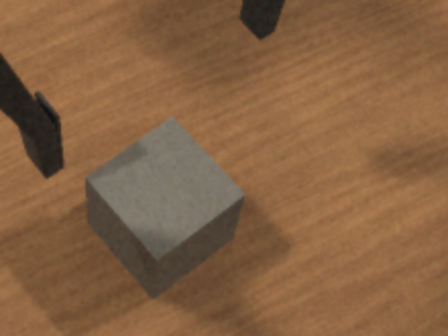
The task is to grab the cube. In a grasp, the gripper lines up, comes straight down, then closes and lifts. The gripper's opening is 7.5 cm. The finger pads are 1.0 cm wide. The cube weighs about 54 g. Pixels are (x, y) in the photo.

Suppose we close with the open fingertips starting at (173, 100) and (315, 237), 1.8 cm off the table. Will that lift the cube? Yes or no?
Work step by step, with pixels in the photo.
Way in: clear.
Between the pads: nothing. They close 0.9 cm to the side of it.
Answer: No
